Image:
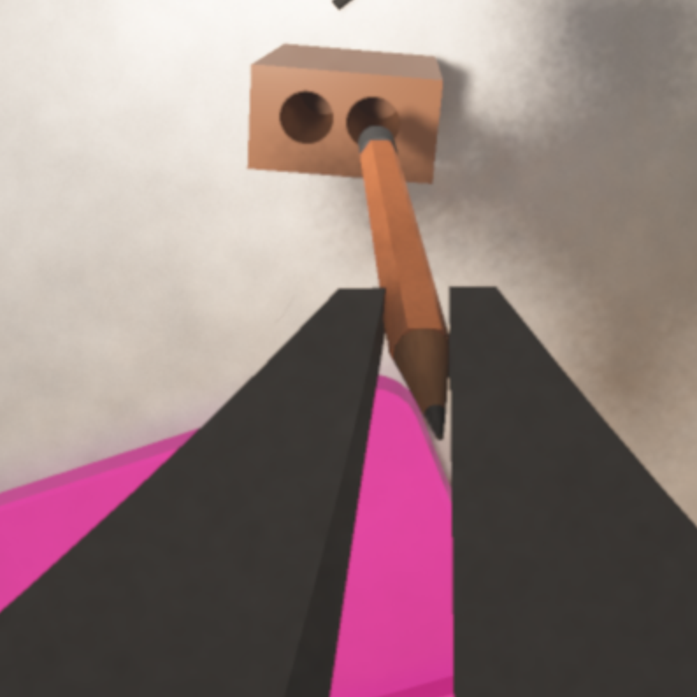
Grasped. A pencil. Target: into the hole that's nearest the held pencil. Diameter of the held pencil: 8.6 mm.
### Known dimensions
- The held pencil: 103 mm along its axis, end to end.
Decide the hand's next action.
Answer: Swing the pencil's rear end 6° left and 5° up in the image, pivoting on its leading end. Shift the pencil 2.5 mm down in the image. Then guide it straight in.
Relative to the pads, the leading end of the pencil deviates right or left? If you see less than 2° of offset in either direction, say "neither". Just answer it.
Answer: left
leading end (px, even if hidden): (376, 142)
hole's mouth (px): (372, 123)
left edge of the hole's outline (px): (345, 123)
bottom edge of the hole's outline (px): (373, 149)
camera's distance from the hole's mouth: 21.1 cm
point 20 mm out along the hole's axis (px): (369, 139)
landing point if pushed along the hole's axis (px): (381, 114)
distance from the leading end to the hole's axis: 3.4 mm
